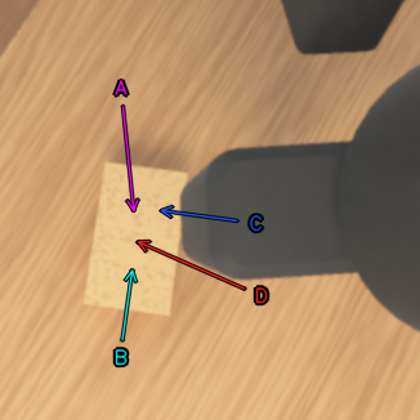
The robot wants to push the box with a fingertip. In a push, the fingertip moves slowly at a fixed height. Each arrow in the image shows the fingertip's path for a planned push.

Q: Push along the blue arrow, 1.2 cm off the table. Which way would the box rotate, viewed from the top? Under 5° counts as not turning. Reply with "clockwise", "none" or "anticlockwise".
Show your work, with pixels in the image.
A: The push goes from (237, 220) to (161, 210).
In the image, it goes mostly left.
The center of mass is at (136, 240).
The push's line passes above the center of mass.
Pushing left, above the center of mass, turns it counterclockwise.
Answer: anticlockwise
